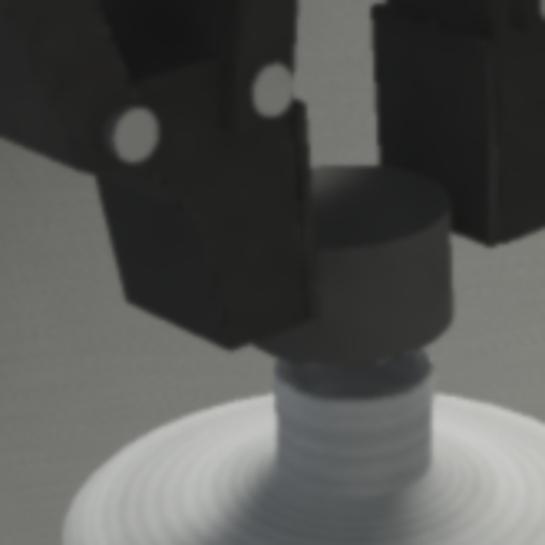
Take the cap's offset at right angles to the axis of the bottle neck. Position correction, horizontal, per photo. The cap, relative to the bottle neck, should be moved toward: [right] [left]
Right
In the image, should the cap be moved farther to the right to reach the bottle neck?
Yes
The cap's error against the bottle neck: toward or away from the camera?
Toward
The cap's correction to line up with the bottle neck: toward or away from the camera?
Away
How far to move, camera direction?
3.8 mm away from the camera.
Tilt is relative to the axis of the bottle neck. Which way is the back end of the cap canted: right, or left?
It's canted left.
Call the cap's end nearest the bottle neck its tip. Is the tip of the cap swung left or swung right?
It's swung right.
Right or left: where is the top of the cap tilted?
left
